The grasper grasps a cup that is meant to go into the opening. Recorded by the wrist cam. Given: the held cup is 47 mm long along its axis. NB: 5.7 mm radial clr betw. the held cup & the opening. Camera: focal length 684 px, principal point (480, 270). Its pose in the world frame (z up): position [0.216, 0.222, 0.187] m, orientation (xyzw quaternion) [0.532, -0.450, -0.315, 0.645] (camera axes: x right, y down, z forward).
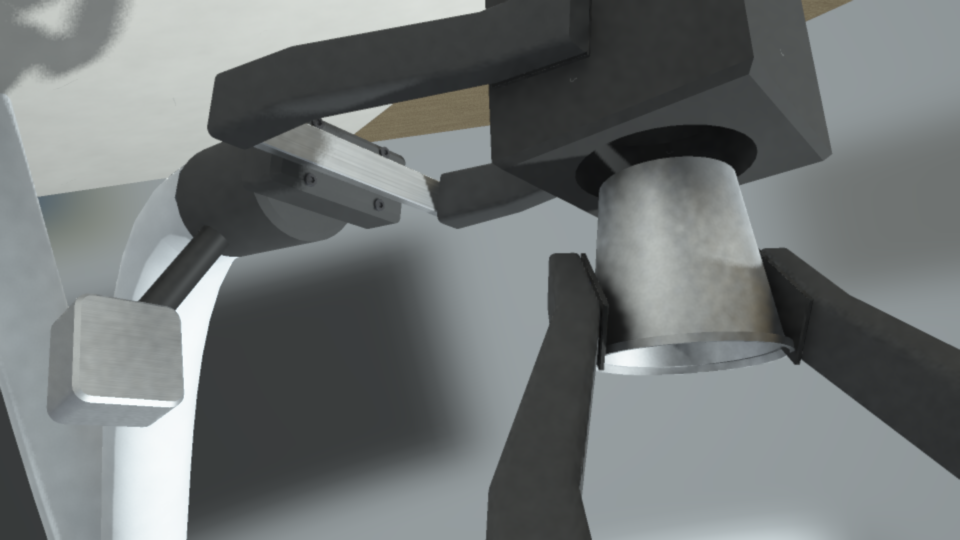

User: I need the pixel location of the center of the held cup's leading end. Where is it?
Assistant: (665, 186)
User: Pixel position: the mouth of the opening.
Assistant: (663, 168)
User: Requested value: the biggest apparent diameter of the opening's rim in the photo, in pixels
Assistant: 183 px
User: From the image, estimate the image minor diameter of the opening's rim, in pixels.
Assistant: 74 px
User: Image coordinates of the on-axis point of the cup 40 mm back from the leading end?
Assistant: (683, 334)
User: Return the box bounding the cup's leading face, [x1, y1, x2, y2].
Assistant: [599, 156, 735, 211]
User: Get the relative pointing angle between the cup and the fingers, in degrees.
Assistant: 49 deg
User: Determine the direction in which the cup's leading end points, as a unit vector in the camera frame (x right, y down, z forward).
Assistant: [-0.03, -0.96, 0.30]
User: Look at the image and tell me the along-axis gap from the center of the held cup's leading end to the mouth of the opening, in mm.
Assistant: 4 mm
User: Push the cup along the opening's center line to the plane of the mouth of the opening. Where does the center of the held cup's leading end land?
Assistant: (664, 172)
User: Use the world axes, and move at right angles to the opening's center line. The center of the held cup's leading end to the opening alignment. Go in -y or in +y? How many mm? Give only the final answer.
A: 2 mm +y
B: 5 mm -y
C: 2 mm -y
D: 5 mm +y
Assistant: A
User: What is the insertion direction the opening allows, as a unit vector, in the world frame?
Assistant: [-0.21, -0.32, -0.92]
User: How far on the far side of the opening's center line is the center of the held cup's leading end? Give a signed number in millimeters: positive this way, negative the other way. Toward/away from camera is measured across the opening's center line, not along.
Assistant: +3
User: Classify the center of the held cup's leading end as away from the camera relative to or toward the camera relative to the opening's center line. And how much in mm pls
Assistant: away, 3 mm
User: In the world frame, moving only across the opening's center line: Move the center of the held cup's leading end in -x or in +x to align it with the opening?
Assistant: +x
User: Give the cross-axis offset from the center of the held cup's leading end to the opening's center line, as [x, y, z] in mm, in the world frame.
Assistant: [2.1, 1.6, -1.0]
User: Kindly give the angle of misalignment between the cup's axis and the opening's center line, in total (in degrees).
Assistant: 0 deg
